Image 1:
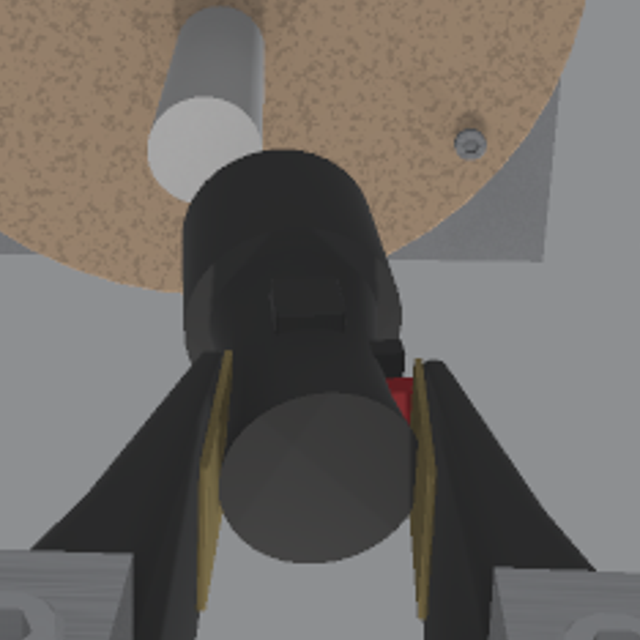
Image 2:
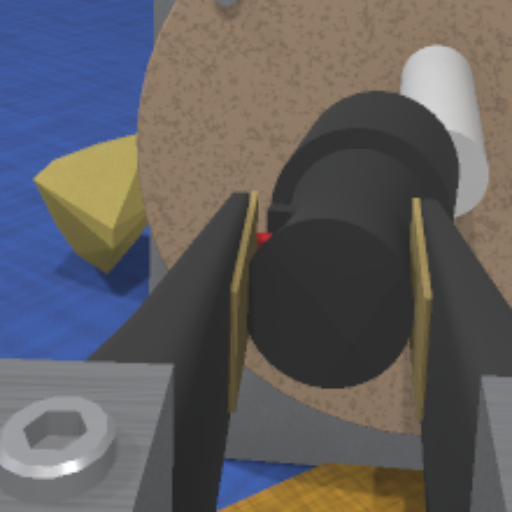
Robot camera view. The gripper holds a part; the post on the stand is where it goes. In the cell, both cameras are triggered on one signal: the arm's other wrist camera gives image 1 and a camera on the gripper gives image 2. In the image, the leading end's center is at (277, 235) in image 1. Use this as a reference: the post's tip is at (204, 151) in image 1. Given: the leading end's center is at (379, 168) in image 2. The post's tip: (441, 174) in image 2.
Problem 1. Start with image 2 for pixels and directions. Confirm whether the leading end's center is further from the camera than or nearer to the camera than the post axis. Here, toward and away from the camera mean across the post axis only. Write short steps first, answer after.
Image 2: leading end at (379, 168), post at (441, 174)
Image 1: leading end at (277, 235), post at (204, 151)
Let g be the gap along the axis, d the offset away from image 2's camera, and s the offset to the right in image 2
s ≈ -9.3 mm
In image 2 it looks -1.1 mm out along the axis: 0.38 g + 0.92 d + 0.07 s = -1.1
In image 1 it looks 8.7 mm out along the axis: 0.35 g - 0.93 d + 0.14 s = 8.7
Solving: g = 13.0 mm, d = -5.9 mm
Final answer: nearer
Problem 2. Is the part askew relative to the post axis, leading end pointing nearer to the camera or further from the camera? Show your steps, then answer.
Leading end at (379, 168)
30 mm back along its center line: (348, 249)
If it were straight, that would be at (368, 268)
The difference has a component of 17.4 px nearer to the camera
At about 8.21 px/mm, that's 17.4 / 8.21 = 2.1 mm
Its tail end leans asin(2.1 / 30) = 4° that way, so its leading end points further from the camera
Final answer: further
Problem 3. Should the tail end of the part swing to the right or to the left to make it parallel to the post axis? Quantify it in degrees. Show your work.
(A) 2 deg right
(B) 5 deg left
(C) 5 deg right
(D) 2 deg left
Leading end at (379, 168)
30 mm back along its center line: (348, 249)
If it were straight, that would be at (368, 268)
The difference has a component of 21.2 px to the left
At about 8.74 px/mm, that's 21.2 / 8.74 = 2.4 mm
Its tail end leans asin(2.4 / 30) = 5° that way, so its leading end points to the right
Final answer: C
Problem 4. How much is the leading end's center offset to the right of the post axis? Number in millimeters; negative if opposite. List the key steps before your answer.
Leading end at (379, 168), post at (441, 174)
Gap along the axis ≈ 13.2 mm
Pushed straight on, it lands at (383, 136)
Its miss has a component of 59.6 px to the left
Scale that way ≈ 6.41 px/mm
Offset = 59.6 / 6.41 = 9.3 mm
Final answer: -9.3
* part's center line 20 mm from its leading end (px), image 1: (294, 326)
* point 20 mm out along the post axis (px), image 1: (195, 213)
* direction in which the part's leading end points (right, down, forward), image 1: [-0.15, -0.33, 0.93]
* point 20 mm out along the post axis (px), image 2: (444, 230)
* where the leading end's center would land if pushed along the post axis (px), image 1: (277, 193)
